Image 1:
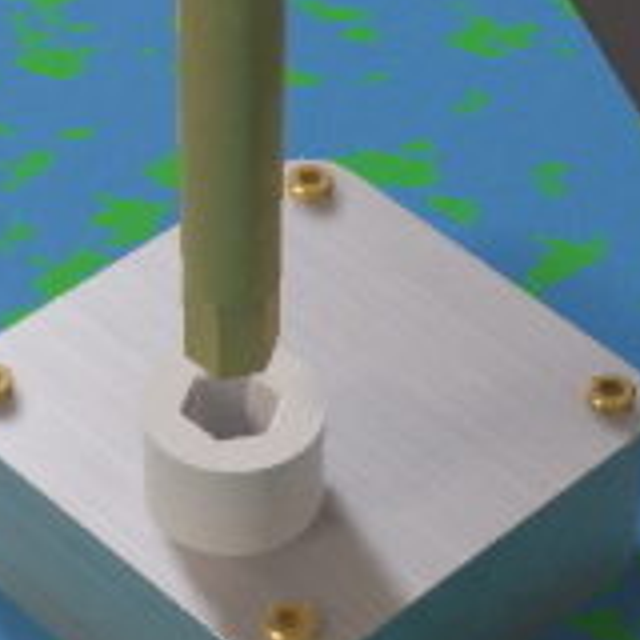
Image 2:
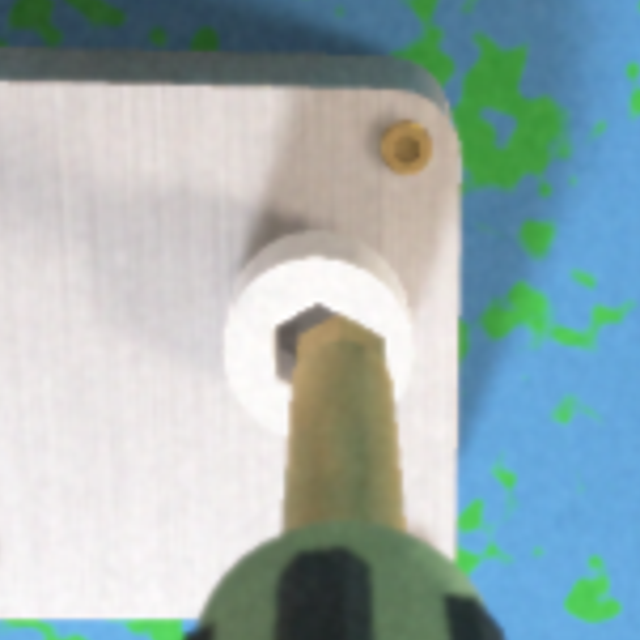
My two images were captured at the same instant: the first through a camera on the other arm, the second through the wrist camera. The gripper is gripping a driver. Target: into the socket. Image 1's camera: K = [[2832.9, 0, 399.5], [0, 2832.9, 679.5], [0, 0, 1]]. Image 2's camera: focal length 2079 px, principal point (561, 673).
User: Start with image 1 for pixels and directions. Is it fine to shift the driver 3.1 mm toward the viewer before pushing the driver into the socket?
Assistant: Not yet. That move goes the wrong way. Move the driver 3.1 mm away from the viewer. Then slide it straight in.
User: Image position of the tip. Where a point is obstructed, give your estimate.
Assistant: (231, 351)
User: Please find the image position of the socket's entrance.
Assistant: (232, 403)
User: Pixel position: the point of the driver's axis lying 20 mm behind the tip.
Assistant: (231, 188)
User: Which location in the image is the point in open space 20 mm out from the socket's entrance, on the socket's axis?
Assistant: (232, 249)
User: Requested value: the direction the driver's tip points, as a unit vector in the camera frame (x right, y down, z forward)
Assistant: [-0.05, 0.63, 0.77]
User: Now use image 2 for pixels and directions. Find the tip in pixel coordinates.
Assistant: (341, 359)
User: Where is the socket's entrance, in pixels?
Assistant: (318, 352)
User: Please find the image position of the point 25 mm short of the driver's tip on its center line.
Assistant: (343, 445)
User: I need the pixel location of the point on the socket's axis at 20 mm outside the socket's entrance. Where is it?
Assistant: (317, 415)
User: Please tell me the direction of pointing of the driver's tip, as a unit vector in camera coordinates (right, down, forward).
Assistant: [-0.10, -0.41, 0.91]
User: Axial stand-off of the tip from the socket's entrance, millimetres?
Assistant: 10.1 mm
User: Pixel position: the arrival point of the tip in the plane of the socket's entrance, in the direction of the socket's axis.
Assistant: (341, 330)
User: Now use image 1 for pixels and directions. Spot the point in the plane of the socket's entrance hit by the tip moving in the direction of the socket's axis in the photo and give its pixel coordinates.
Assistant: (231, 426)
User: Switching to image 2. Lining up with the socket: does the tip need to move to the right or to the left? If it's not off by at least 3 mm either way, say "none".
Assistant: none
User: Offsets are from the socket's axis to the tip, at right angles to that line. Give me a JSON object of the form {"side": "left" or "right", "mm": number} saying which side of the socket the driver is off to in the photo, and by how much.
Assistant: {"side": "right", "mm": 2.2}
